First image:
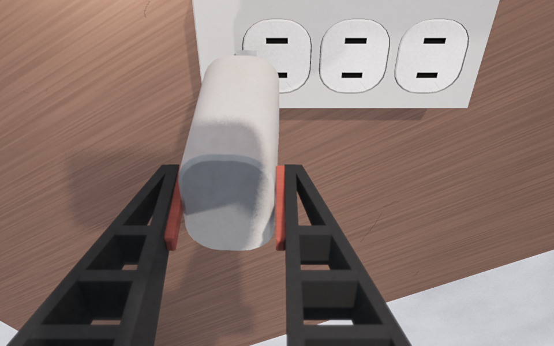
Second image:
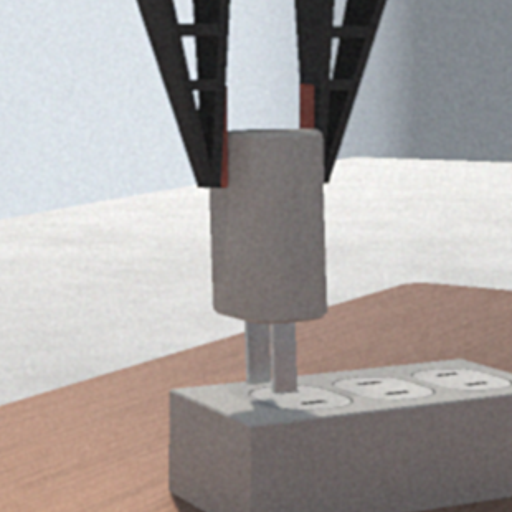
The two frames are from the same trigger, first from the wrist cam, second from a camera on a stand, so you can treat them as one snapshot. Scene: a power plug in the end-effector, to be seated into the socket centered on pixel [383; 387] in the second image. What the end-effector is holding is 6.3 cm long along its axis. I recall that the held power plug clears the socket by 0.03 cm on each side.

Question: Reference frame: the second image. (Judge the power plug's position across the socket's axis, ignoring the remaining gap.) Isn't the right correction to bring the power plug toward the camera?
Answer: No
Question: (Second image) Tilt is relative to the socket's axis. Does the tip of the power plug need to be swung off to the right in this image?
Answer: No.
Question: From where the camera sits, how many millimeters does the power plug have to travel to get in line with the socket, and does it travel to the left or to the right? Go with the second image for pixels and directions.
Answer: 28 mm, to the right
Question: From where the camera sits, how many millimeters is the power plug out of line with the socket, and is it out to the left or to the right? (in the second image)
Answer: 28 mm, to the left
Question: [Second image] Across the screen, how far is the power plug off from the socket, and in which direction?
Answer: 28 mm to the left
